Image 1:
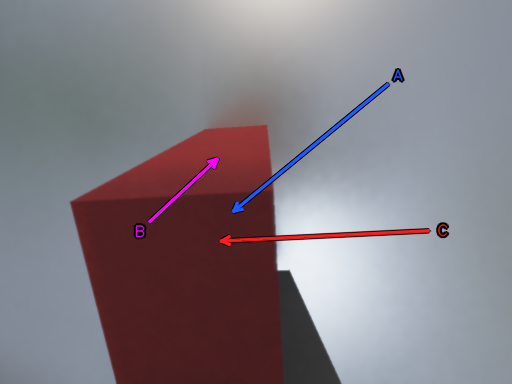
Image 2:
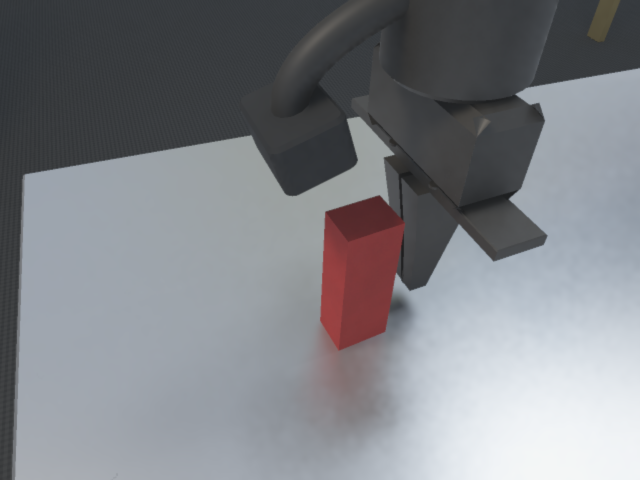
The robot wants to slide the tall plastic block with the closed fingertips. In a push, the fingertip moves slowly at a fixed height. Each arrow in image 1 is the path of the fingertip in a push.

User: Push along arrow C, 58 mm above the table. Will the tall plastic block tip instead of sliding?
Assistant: Yes

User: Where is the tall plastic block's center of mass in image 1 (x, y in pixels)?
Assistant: [226, 202]
